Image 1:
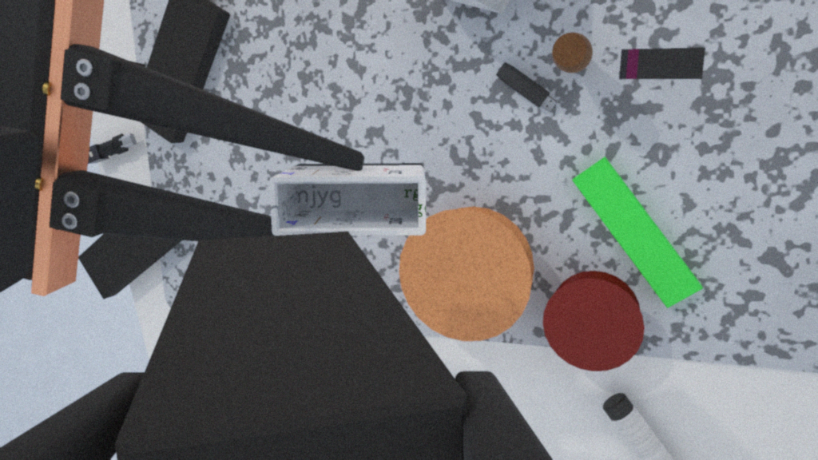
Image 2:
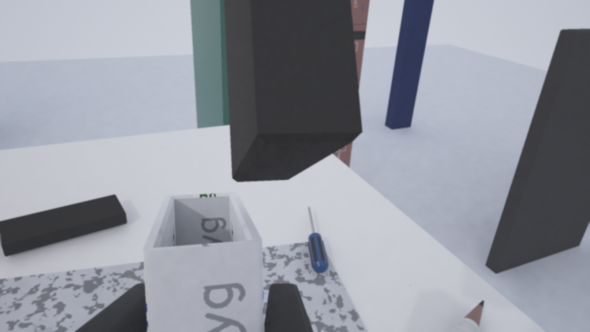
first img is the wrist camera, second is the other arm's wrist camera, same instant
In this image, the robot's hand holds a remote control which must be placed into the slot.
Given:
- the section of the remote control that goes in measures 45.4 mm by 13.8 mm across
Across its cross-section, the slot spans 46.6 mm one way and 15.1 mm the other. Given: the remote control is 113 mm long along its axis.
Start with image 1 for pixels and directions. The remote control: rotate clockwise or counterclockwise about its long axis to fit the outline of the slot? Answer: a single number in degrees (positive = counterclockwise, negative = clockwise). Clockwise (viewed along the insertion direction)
0

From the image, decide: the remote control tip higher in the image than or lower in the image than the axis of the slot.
Lower

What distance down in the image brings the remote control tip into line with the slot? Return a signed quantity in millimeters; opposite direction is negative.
-13.9

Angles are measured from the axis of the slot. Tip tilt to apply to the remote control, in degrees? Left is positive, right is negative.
-15°

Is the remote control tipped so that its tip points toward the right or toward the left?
Its tip points toward the left.

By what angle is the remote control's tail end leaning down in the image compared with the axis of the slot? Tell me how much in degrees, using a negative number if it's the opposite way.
0

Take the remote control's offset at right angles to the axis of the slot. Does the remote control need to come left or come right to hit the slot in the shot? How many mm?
Right, 21.5 mm
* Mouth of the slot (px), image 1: (348, 206)
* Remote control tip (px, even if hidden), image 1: (276, 256)
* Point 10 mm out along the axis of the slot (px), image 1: (344, 211)
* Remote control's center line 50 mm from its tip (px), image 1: (284, 309)
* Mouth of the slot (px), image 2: (202, 212)
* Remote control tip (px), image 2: (279, 167)
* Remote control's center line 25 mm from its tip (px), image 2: (271, 35)
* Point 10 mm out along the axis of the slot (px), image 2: (201, 168)
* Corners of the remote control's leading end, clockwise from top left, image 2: (265, 143), (352, 141), (288, 180), (237, 182)
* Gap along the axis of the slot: 12.2 mm
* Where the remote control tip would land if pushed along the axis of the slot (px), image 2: (281, 233)
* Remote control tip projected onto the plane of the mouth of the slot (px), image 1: (285, 247)
